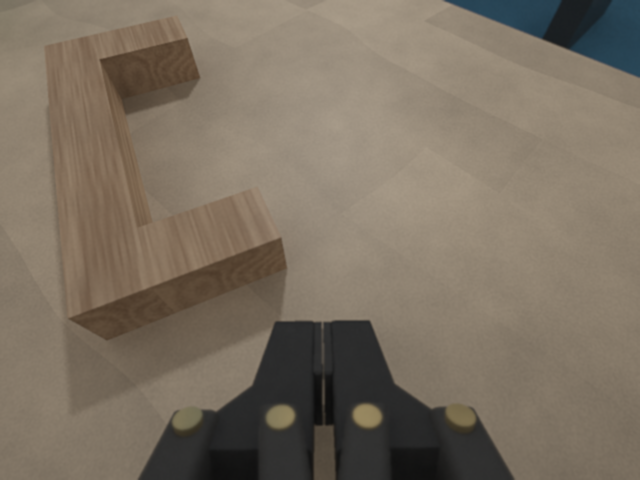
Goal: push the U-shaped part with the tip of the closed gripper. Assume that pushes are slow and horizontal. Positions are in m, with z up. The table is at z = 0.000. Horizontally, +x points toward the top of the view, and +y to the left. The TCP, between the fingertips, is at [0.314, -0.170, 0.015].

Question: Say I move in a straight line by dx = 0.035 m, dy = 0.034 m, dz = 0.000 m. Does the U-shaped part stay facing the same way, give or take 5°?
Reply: Yes

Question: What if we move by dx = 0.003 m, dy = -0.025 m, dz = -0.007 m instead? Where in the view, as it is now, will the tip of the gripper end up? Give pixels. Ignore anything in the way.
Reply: [412, 340]

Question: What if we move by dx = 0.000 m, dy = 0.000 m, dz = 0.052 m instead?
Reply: [321, 237]
